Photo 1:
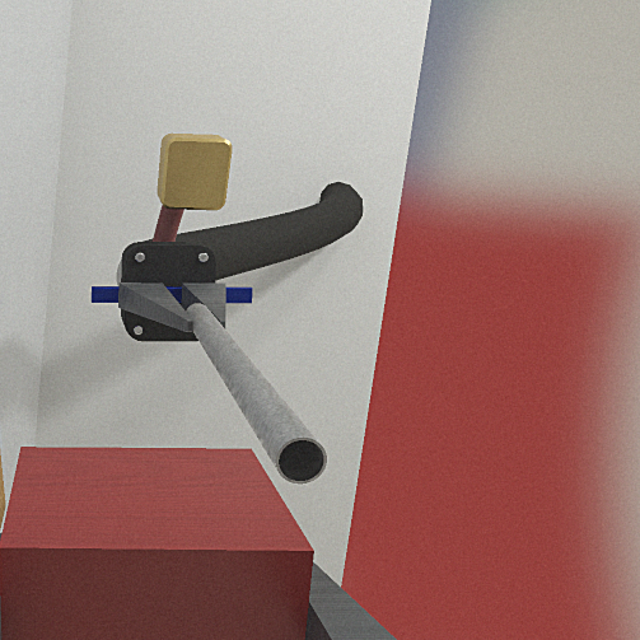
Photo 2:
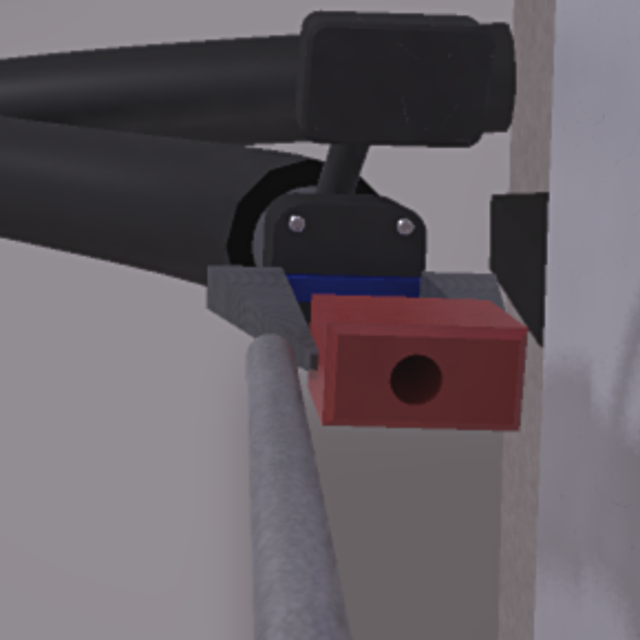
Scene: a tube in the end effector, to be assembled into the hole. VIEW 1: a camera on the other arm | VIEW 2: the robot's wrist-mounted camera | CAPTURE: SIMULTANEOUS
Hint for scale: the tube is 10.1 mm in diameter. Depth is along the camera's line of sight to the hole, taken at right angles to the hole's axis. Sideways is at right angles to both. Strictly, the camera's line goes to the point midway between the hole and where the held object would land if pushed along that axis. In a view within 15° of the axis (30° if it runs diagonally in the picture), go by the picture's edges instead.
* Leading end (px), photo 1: [301, 460]
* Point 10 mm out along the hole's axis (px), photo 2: [426, 393]
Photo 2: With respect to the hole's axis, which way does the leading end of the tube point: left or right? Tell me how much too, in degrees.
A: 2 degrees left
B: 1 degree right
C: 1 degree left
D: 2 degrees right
D
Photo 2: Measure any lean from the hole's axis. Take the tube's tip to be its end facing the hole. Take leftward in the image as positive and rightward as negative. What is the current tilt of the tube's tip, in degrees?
-2°
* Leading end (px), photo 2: [270, 357]
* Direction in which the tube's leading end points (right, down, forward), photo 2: [0.04, -0.18, 0.98]
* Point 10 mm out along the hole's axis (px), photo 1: [139, 473]
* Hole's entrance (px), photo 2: [416, 380]
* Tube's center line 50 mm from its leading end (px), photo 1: [245, 381]
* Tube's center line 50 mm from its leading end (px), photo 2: [279, 437]
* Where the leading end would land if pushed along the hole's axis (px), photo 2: [268, 351]
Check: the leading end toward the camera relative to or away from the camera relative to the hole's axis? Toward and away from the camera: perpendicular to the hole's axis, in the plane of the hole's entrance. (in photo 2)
Toward
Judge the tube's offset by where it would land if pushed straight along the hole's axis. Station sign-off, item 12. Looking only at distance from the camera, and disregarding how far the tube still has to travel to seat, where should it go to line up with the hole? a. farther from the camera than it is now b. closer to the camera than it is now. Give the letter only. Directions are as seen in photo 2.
a
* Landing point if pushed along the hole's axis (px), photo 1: [311, 474]
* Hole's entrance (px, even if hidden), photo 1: [144, 498]
